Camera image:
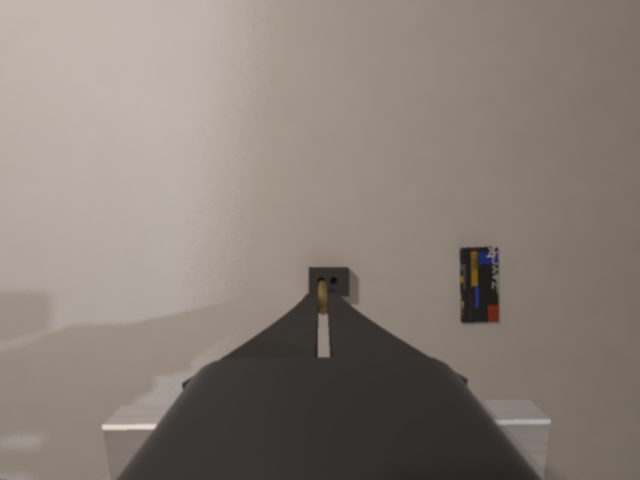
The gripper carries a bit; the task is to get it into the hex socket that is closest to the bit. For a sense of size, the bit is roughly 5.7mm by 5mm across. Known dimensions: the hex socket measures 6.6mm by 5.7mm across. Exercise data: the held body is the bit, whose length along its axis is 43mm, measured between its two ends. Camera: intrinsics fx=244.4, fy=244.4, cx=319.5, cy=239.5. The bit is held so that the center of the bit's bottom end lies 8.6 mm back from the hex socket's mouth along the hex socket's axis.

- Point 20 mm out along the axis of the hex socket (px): [322, 286]
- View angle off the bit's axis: 18 degrees
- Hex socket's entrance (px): [321, 281]
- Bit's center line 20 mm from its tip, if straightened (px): [323, 290]
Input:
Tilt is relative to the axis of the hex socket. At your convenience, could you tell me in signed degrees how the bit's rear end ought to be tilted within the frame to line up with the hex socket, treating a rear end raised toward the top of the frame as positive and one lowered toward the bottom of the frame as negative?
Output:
+7°
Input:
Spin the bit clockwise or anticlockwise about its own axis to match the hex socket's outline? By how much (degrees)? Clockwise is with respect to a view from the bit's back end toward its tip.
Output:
Can't tell exactly from this view: probably between 20 degrees clockwise and 10 degrees anticlockwise. I'd look again from closer, or from another side.
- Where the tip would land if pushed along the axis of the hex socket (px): [322, 281]
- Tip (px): [322, 284]
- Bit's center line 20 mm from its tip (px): [322, 294]
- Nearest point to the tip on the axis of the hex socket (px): [321, 283]
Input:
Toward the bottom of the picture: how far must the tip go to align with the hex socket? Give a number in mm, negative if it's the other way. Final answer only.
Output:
-0.6
